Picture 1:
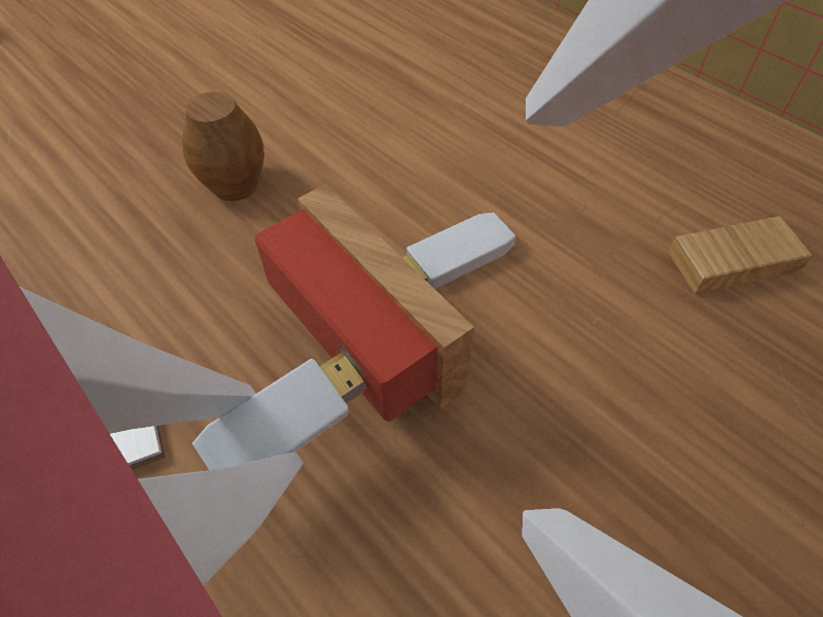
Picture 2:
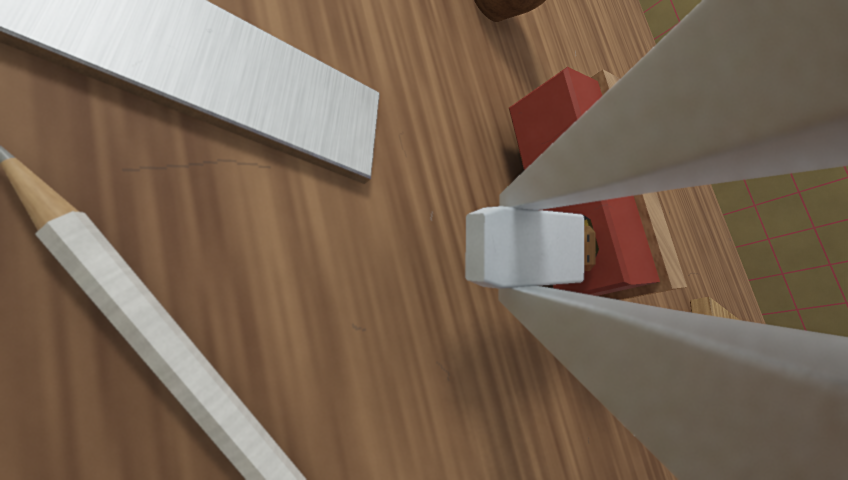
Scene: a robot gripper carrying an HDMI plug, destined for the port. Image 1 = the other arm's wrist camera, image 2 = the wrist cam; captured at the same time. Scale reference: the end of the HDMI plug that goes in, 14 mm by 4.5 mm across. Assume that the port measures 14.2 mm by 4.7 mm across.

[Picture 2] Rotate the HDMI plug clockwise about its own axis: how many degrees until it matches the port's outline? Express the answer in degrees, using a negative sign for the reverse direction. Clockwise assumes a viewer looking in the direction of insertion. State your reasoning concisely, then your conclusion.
Across its tip, its midline runs from (588, 270) to (589, 226)
Matched to the port, that would run from (595, 270) to (583, 227)
So it's rolled about 17° clockwise
Final answer: -17
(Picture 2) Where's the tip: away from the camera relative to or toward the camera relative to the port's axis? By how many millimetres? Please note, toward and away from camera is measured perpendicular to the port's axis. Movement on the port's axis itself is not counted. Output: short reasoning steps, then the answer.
Picture 2: tip at (589, 248), port at (588, 236)
Picture 1: tip at (354, 370), port at (350, 359)
Let g be the gap along the axis, d the offset away from picture 2's camera, and s the offset downward in picture 2
s ≈ 3.7 mm
In picture 2 it looks -0.4 mm out along the axis: 0.5 g + 0.86 d - 0.02 s = -0.4
In picture 1 it looks 0.8 mm out along the axis: 0.97 g + 0.24 d - 0.04 s = 0.8
Solving: g = 1.3 mm, d = -1.1 mm
Final answer: 1.1 mm toward
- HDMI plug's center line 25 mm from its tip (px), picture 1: (286, 416)
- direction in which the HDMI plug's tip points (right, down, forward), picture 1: [0.78, -0.51, 0.36]
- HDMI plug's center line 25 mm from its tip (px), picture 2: (540, 247)
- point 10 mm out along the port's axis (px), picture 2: (570, 235)
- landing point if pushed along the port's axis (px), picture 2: (591, 248)
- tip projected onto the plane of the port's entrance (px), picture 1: (358, 367)
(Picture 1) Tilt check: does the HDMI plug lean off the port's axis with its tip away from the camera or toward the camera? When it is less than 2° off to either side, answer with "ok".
ok
